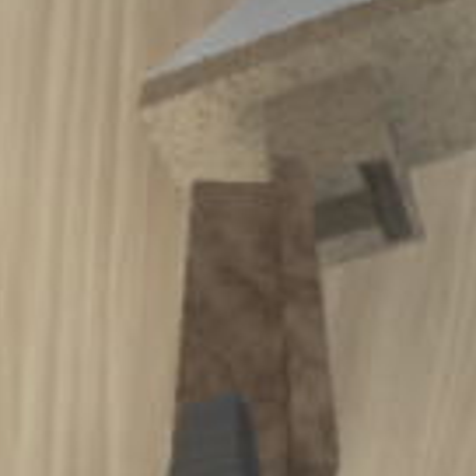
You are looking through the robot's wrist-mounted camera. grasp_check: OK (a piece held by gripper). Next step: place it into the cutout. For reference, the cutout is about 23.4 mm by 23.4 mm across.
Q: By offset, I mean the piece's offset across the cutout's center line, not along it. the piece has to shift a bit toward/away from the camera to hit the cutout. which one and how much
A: away, 6.6 mm
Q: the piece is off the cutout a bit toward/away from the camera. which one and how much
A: toward, 6.6 mm
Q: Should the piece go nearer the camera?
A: No
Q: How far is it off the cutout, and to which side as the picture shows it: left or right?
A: 22.0 mm to the left
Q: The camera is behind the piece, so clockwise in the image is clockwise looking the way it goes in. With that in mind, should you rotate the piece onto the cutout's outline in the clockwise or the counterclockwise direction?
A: Rotate it in the counterclockwise direction.
